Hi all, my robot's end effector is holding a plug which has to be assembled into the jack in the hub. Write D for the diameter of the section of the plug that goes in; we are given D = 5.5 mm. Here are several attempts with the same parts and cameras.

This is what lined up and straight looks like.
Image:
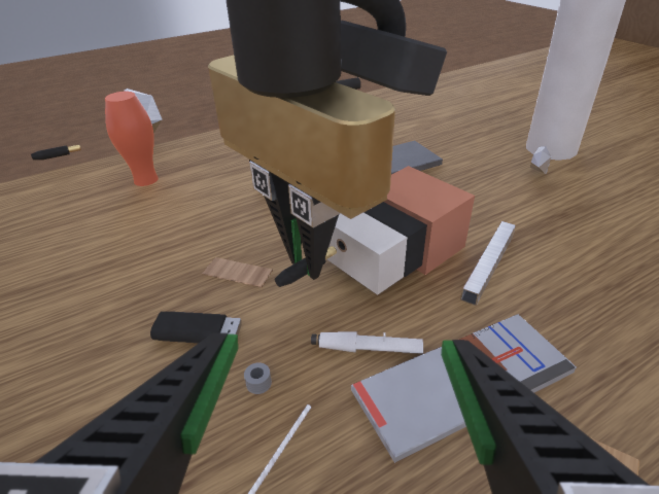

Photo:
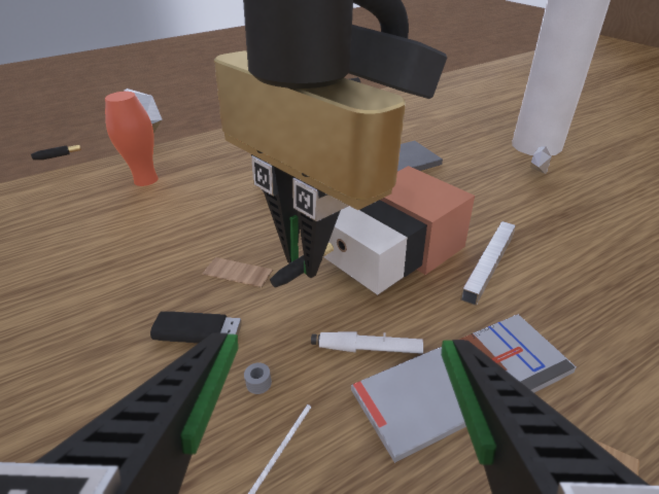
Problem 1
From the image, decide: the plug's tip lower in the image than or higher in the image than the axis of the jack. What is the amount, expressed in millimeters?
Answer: 2.6 mm higher
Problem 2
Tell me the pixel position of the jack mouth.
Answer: [341, 245]

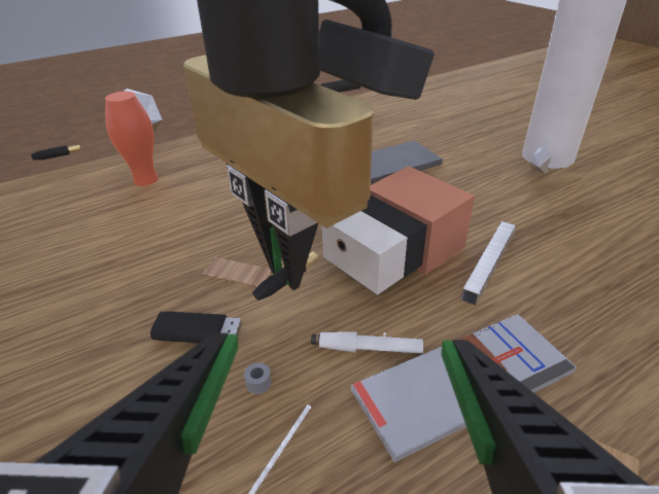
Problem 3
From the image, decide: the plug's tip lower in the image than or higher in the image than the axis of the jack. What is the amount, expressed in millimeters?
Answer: 2.7 mm higher
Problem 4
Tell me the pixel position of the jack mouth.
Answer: [341, 245]
